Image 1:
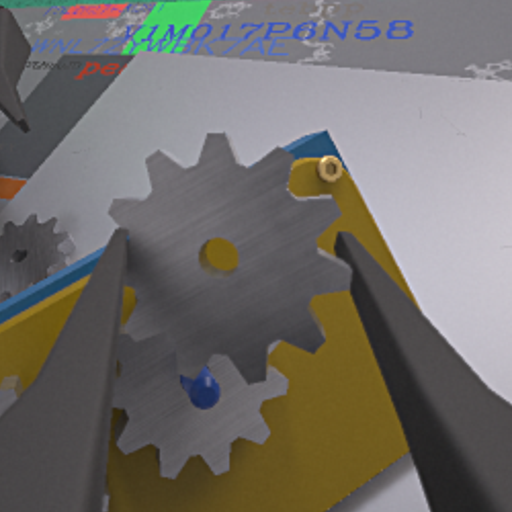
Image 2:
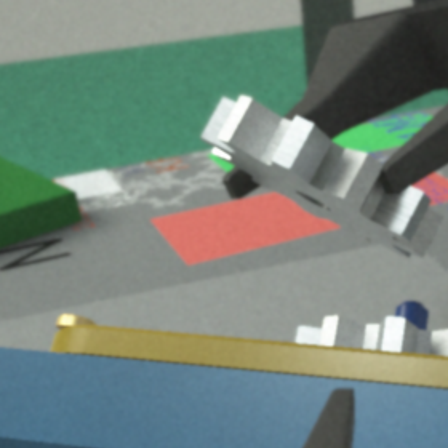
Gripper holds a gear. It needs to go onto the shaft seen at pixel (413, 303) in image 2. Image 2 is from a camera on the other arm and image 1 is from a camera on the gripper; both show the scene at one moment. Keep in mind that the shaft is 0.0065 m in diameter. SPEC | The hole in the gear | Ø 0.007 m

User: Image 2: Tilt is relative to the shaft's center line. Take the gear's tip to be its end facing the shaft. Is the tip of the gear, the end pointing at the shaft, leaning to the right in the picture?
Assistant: No
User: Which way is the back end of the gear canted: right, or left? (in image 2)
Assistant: It's canted right.
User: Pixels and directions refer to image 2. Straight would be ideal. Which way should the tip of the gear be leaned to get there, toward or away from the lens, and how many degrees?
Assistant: Toward the lens, 15°
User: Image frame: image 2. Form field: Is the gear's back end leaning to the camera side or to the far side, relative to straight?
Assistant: The back end leans 15° to the camera side.
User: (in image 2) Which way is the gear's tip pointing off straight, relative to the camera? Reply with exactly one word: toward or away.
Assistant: away
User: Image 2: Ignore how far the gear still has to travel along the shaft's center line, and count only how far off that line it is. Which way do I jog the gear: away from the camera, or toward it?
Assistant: away
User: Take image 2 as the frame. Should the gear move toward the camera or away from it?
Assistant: away
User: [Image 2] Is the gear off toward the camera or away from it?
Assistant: toward
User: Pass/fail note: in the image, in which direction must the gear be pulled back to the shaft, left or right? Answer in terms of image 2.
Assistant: Right
